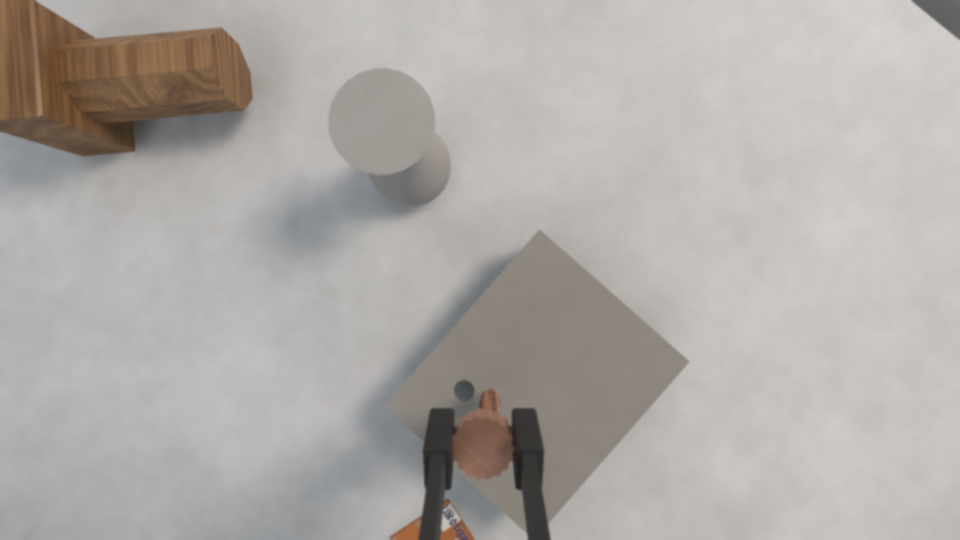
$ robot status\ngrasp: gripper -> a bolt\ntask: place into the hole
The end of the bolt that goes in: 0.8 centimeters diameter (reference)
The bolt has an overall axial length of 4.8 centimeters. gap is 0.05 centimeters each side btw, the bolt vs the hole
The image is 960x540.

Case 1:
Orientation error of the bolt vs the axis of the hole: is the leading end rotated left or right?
Right
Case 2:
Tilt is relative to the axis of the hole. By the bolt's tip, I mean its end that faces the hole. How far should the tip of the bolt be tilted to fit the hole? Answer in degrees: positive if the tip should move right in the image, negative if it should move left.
-4°
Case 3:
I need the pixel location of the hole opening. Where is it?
(464, 390)
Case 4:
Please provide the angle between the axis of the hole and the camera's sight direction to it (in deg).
15
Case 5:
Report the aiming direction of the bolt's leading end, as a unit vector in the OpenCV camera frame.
[0.07, -0.02, 1.00]
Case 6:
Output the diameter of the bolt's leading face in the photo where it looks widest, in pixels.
19
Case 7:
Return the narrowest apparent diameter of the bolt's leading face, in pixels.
18
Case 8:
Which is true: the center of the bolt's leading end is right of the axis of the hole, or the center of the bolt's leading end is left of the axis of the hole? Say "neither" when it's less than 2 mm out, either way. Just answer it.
Right
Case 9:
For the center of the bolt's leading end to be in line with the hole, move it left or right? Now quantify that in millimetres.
11.1 mm left
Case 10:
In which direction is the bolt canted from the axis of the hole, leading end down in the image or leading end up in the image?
Up
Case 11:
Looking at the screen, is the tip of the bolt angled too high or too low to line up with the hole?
Too high
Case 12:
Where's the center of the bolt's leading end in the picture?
(490, 397)
